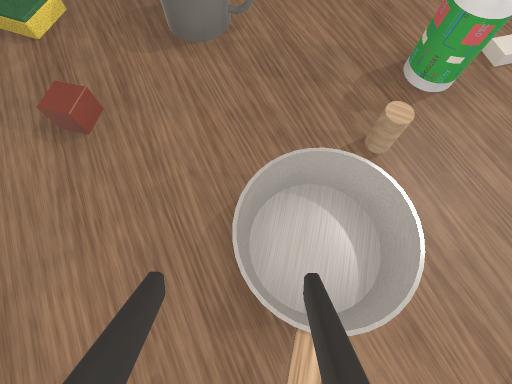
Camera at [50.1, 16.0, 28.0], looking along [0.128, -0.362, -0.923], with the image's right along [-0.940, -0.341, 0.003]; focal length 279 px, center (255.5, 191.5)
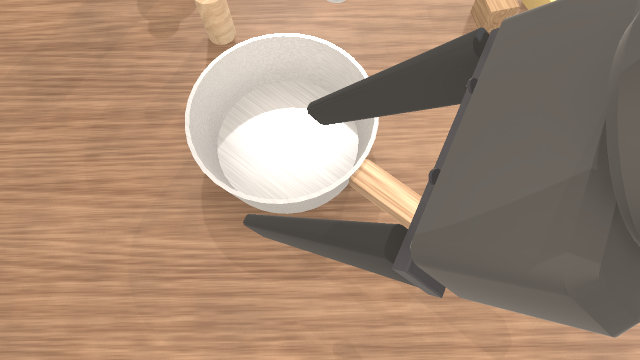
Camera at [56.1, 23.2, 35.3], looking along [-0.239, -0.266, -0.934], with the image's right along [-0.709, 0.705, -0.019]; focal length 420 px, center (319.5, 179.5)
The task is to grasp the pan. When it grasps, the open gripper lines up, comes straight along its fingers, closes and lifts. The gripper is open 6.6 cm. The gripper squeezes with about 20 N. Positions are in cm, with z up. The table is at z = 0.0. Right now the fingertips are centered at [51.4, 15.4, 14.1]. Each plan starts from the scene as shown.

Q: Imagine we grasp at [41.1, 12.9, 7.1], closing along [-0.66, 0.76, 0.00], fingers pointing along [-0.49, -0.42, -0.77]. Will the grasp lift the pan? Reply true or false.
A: false

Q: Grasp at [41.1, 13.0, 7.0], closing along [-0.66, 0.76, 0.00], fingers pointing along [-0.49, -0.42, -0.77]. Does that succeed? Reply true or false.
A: false

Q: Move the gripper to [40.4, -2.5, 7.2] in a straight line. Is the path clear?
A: Yes

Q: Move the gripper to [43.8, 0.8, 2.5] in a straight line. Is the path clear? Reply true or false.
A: false

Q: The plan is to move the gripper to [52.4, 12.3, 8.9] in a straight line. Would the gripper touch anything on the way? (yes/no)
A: no
